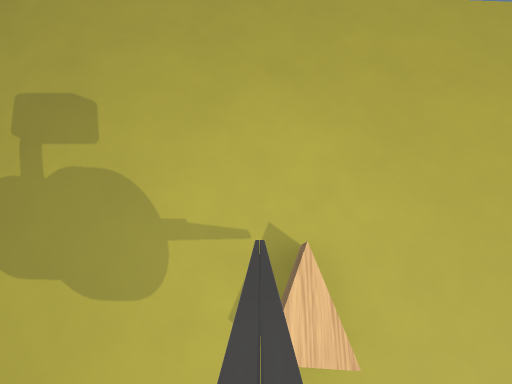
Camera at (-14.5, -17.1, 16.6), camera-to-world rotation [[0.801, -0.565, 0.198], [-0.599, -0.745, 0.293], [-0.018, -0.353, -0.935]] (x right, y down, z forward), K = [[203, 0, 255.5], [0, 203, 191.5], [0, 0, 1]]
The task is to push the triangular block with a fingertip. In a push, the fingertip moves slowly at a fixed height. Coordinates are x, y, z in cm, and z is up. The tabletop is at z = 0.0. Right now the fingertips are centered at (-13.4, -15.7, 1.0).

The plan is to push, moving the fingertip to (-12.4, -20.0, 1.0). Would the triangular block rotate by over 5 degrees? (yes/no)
yes
